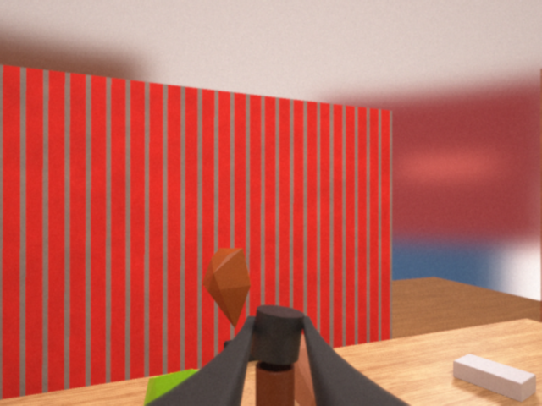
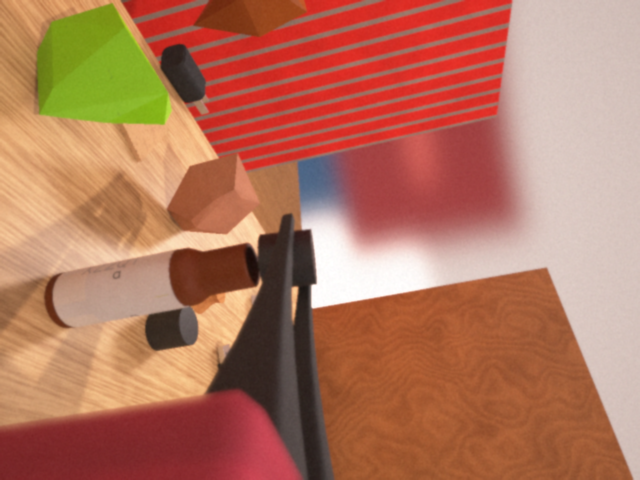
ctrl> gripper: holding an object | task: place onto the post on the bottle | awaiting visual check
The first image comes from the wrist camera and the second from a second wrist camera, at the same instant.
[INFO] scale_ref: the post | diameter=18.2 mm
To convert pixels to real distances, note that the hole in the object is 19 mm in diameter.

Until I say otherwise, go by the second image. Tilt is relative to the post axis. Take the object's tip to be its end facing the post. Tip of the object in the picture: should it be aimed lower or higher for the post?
lower
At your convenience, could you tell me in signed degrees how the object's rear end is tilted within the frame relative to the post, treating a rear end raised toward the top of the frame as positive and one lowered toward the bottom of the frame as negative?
-4.7°
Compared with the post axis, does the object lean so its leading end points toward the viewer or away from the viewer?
Toward
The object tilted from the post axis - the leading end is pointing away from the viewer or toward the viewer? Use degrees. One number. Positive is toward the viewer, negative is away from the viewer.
6.6
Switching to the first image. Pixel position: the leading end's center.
(274, 355)
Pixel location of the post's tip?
(275, 364)
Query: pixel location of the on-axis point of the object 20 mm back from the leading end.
(280, 311)
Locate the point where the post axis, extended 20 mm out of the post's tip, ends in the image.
(275, 321)
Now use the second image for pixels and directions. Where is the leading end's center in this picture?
(263, 262)
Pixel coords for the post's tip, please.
(252, 264)
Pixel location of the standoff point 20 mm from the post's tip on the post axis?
(301, 255)
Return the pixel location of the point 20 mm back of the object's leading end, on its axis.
(313, 256)
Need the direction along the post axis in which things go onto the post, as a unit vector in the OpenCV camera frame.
[-0.97, 0.19, 0.14]
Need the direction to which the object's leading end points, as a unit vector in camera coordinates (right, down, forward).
[-0.99, 0.11, 0.03]
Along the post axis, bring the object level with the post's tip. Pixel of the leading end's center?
(252, 264)
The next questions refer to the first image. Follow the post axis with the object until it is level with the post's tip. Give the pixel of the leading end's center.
(274, 364)
